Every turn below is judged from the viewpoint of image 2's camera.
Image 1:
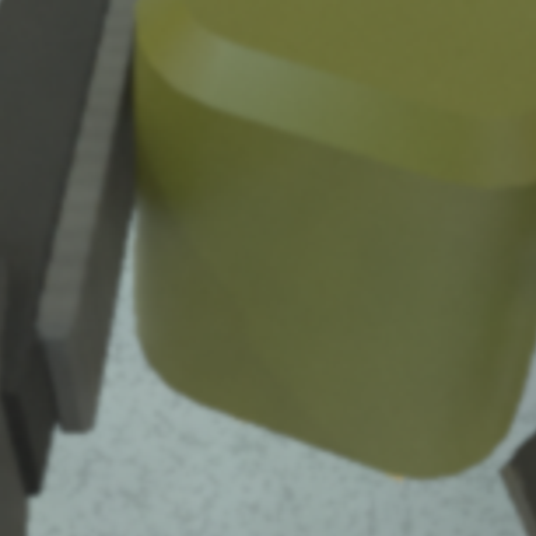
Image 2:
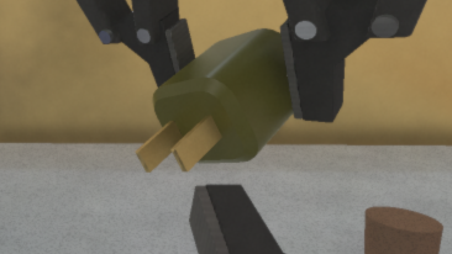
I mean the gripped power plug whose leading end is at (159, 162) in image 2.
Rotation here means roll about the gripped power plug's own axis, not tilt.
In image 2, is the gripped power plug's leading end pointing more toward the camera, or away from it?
Toward
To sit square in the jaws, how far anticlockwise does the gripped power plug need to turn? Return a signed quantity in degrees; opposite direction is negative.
-17
